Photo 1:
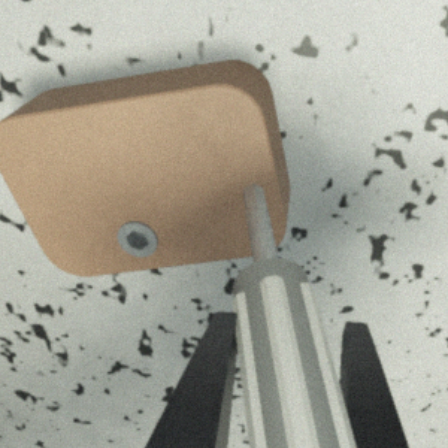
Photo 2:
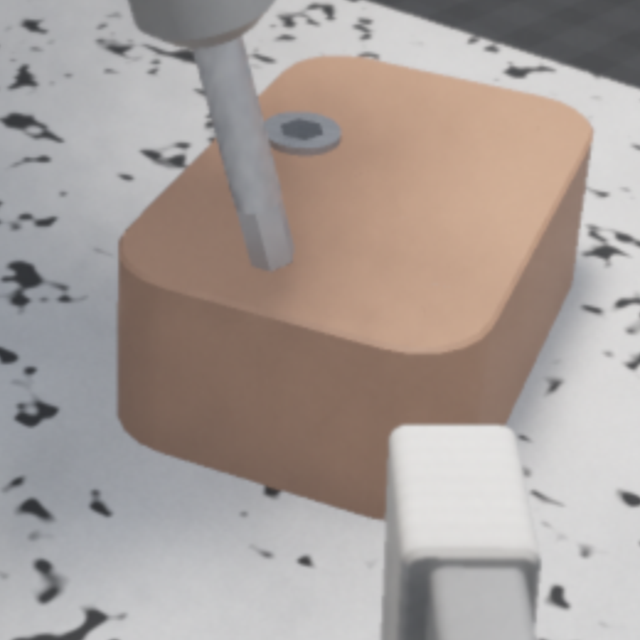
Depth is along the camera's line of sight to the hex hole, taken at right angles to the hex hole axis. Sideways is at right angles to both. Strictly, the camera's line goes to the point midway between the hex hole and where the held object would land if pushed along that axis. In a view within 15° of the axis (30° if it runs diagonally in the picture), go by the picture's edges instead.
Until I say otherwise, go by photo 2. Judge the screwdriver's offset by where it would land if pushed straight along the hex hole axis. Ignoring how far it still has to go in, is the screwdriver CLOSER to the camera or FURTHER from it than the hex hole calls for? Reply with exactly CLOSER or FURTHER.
CLOSER

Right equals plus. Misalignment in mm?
-3 mm

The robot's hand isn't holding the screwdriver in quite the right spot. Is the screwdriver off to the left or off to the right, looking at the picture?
It's off to the left.

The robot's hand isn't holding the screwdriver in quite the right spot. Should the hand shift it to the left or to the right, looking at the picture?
It should shift it to the right.

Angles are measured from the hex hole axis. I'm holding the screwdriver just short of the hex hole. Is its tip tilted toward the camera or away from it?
Away from the camera.

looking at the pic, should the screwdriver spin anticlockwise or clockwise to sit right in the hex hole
anticlockwise

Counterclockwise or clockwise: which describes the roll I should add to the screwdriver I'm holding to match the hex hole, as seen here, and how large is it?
Counterclockwise, 14°.

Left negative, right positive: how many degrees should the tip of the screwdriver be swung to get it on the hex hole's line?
-14°
